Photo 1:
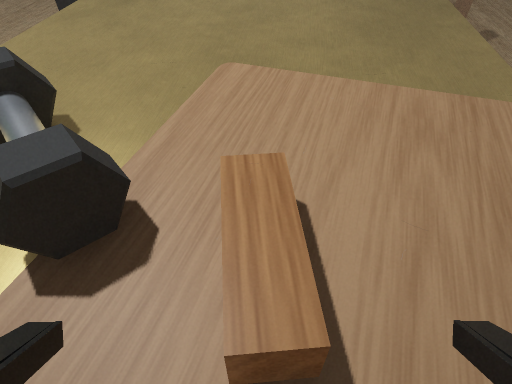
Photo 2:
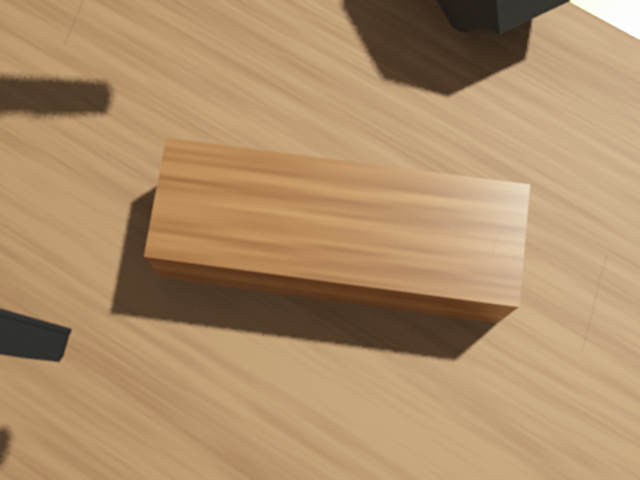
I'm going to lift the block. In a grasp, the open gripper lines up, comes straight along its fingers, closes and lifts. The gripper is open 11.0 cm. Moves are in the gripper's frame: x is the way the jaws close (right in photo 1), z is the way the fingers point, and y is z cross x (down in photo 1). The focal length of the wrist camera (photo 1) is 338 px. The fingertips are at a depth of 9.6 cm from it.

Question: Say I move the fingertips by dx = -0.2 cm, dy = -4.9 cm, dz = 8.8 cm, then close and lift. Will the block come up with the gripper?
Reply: No
